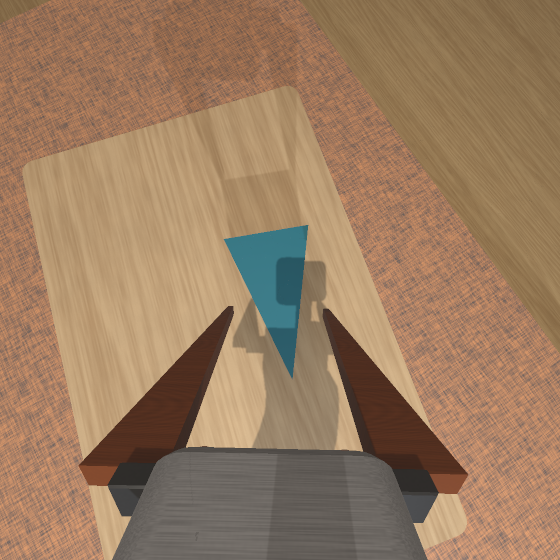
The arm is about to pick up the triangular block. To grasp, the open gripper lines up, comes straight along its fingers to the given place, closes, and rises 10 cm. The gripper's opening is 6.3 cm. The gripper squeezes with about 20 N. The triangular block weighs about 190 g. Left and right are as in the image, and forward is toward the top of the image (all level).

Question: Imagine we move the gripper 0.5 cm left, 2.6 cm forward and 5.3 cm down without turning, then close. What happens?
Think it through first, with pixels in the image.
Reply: Open fingertips: [239, 282] and [305, 284]
Their height above the table: 2.3 cm
Way in: clear.
The fingers overlap it by 2.3 cm from their tips.
Width at the pads: 5.2 cm
Once gripped, the pads press on it about 15° from head-on.
Weight: about 190 g
Center of mass: [274, 281]
The pads can hold that.
Answer: It's held firmly, and lifts cleanly.
